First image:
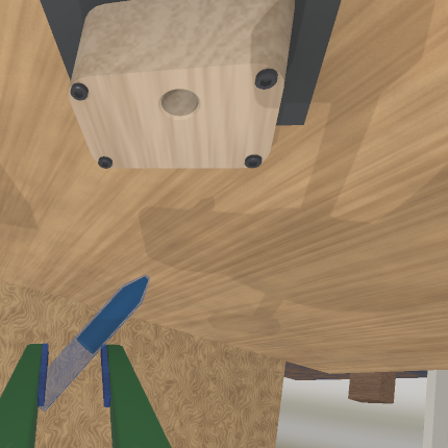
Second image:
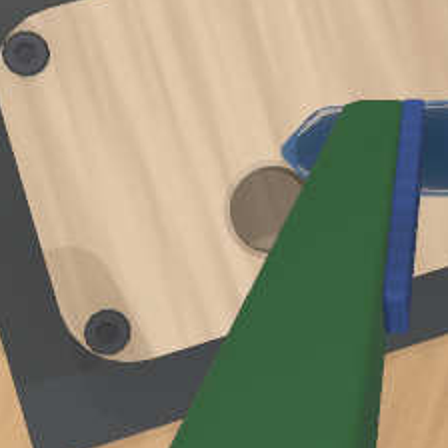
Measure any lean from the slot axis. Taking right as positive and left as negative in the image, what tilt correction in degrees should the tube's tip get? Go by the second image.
30°
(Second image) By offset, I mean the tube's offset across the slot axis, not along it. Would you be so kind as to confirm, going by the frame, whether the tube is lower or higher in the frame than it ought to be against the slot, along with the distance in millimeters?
Higher, 6.3 mm
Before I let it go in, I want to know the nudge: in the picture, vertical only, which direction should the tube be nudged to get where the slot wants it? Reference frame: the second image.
Down
